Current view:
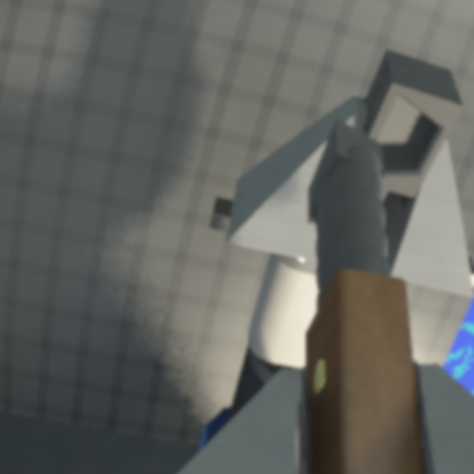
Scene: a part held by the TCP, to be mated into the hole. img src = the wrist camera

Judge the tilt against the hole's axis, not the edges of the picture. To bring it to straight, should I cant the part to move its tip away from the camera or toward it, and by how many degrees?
Tip away from the camera, 8°
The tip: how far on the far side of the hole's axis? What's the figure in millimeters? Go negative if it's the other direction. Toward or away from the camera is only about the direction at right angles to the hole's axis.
-13.9
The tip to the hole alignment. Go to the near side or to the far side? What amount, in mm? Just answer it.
13.9 mm to the far side
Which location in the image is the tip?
(345, 158)
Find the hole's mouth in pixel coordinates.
(404, 144)
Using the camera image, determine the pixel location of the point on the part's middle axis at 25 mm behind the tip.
(349, 238)
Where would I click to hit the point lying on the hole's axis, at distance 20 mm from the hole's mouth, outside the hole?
(411, 186)
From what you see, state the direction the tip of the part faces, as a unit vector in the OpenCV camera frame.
[-0.04, -0.87, 0.49]
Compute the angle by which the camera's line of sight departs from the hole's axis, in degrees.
34
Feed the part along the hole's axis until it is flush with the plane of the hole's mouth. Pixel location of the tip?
(344, 108)
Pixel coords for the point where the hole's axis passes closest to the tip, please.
(412, 196)
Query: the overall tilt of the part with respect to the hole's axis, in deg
8
